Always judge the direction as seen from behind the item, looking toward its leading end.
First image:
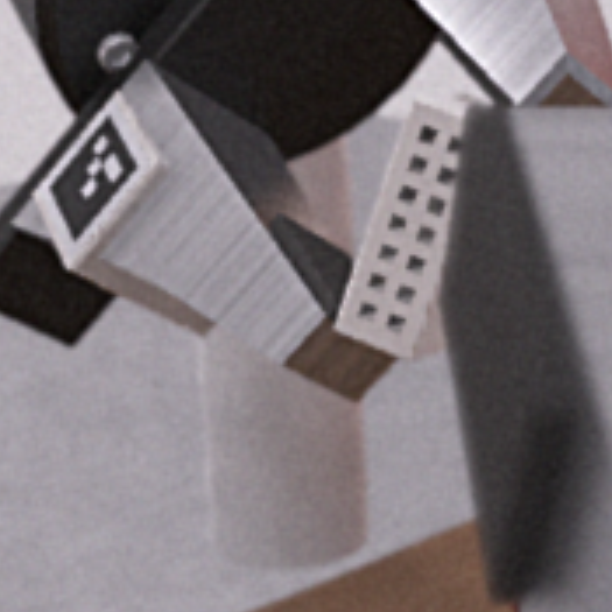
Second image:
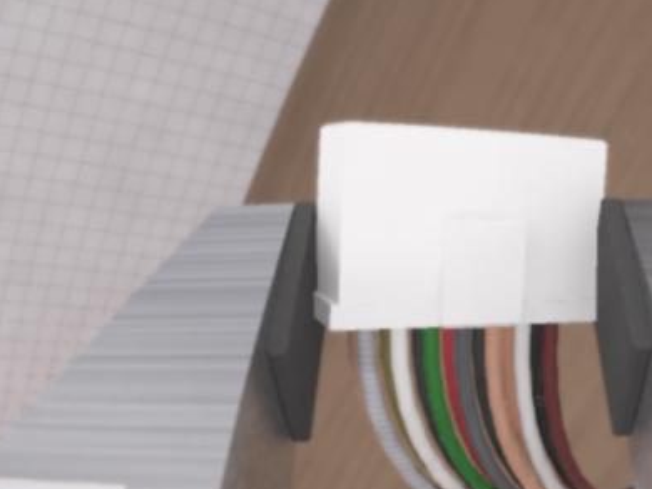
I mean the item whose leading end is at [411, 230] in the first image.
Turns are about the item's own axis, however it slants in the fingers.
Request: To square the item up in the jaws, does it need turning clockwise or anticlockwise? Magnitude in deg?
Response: anticlockwise, 23 deg

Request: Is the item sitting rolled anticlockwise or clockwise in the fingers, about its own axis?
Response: clockwise
